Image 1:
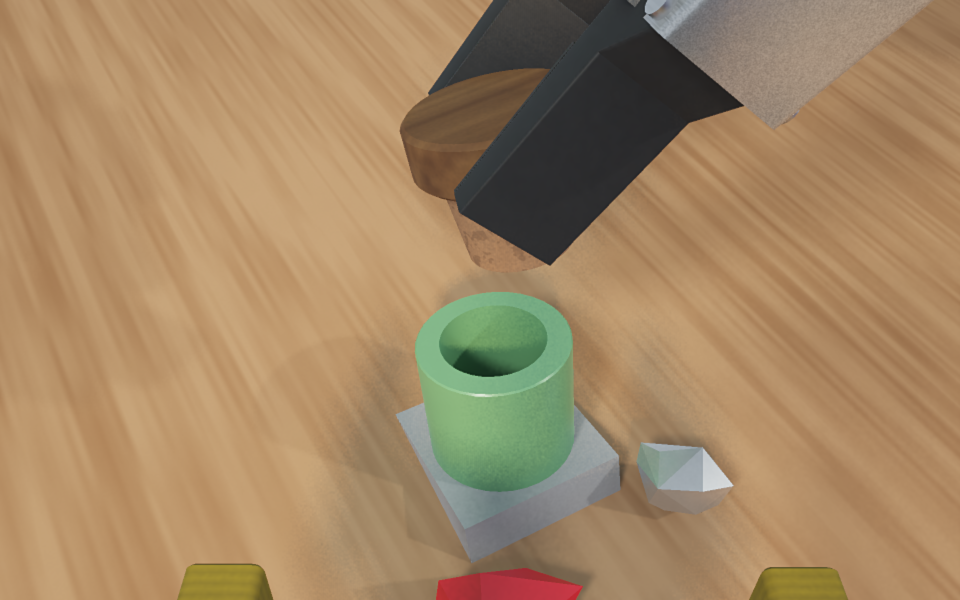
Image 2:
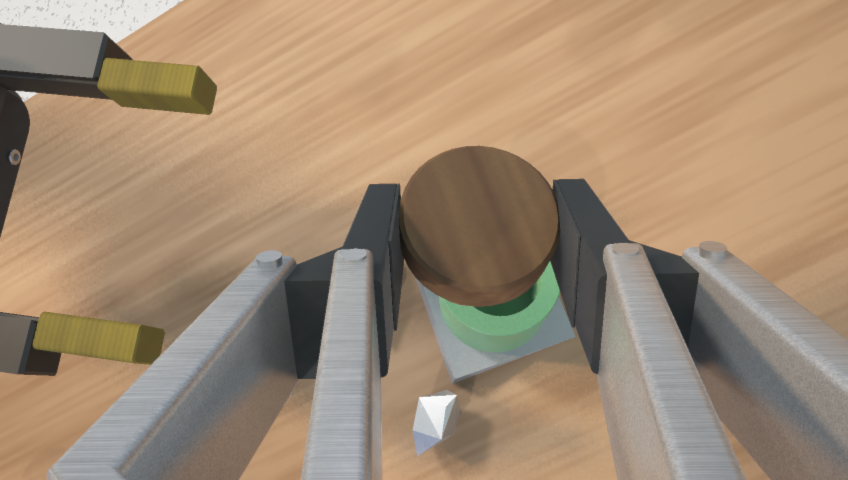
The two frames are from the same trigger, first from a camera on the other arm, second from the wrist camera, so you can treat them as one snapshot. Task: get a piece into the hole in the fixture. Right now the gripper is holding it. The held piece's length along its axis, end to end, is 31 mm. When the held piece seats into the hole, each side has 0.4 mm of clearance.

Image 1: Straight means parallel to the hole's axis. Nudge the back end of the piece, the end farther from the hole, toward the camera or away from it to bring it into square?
Toward the camera
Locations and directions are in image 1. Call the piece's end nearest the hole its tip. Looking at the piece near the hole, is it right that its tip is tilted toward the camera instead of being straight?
Yes
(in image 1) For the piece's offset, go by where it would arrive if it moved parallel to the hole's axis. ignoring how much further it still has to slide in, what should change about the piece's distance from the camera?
make it farther
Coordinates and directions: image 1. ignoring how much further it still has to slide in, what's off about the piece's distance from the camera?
it's too close
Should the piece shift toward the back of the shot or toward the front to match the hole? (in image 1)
Toward the back
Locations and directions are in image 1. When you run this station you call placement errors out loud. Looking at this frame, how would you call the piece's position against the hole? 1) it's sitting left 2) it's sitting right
2
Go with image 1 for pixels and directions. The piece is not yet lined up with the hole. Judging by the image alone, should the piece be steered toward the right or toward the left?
Toward the left
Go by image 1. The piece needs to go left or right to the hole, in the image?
Left
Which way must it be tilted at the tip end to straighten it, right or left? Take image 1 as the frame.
left
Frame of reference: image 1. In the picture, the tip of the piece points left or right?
right
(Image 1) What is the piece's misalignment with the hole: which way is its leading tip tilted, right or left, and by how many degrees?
Right, 7 degrees
